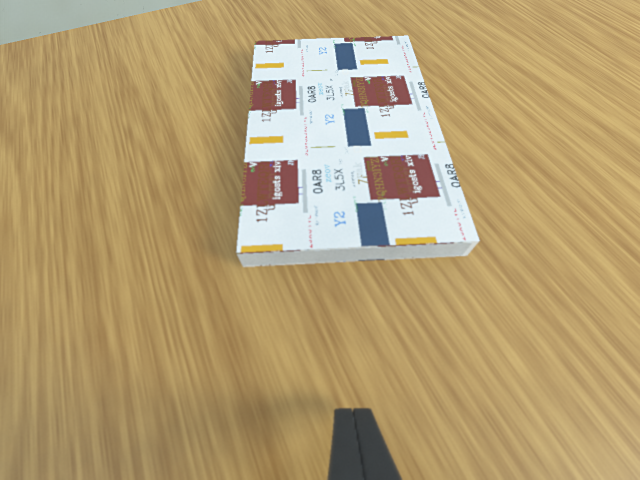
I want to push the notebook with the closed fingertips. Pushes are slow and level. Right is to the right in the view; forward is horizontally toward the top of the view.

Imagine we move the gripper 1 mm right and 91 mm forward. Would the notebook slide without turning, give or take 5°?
Yes.

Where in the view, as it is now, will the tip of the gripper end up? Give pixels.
[343, 168]

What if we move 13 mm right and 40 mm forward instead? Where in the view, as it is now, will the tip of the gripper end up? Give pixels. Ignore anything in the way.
[385, 280]

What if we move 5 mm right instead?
[370, 413]

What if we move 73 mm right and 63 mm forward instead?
[537, 224]

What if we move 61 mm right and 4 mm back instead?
[576, 429]
